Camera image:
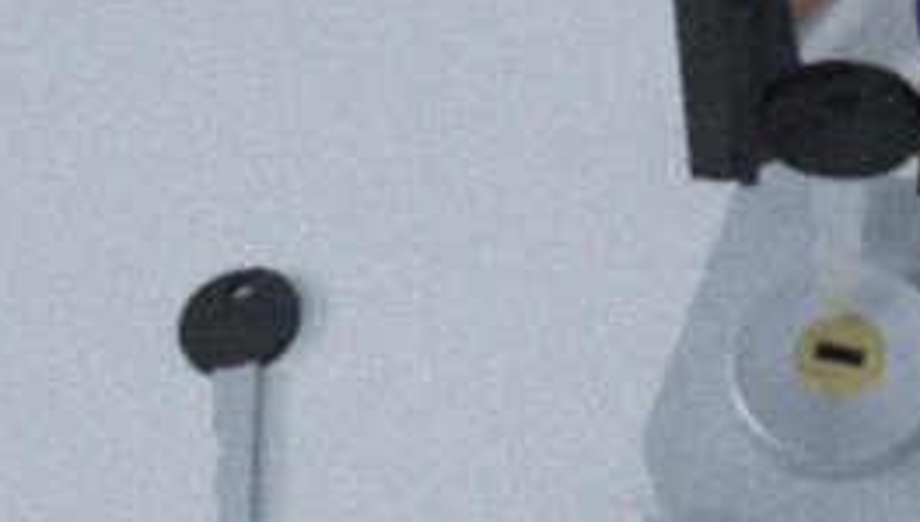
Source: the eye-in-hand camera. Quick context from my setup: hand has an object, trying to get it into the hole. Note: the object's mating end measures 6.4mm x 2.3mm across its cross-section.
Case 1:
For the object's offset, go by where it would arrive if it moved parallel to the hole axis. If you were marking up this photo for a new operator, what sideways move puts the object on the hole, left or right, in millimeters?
Right, 1.0 mm

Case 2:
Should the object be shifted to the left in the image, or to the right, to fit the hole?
It should be shifted to the right.

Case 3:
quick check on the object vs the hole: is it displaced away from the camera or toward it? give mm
away from the camera, 4.3 mm

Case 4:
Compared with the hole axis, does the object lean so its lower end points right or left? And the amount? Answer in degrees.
Left, 4°

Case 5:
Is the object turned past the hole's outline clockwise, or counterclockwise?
counterclockwise

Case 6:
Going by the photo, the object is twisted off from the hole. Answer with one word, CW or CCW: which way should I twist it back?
CW
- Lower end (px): x=829, y=313
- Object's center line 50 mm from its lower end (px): x=845, y=80
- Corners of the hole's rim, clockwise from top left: x=817, y=340, x=867, y=351, x=862, y=368, x=812, y=358
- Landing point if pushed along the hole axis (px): x=830, y=326
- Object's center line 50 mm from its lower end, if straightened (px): x=811, y=80
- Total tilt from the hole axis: 4°
